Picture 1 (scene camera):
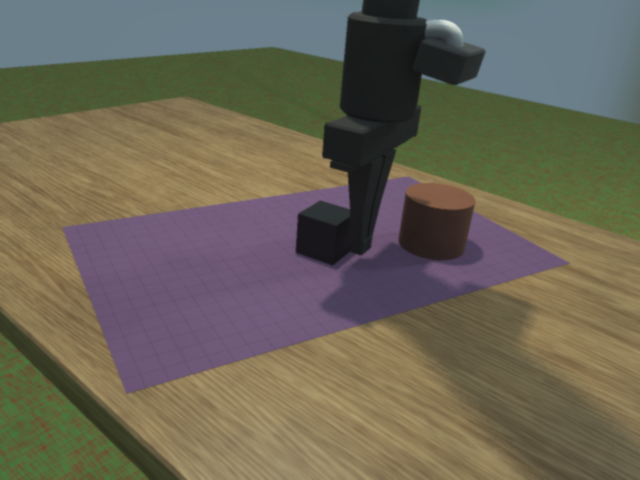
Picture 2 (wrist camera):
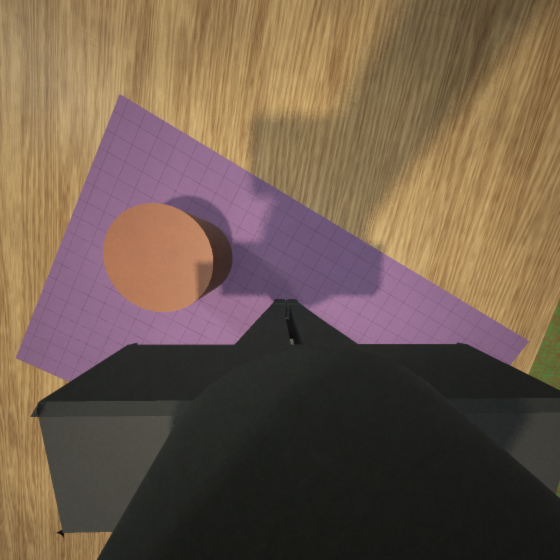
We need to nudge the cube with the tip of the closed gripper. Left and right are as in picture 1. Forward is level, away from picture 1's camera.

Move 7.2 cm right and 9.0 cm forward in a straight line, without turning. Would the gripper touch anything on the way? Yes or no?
Yes
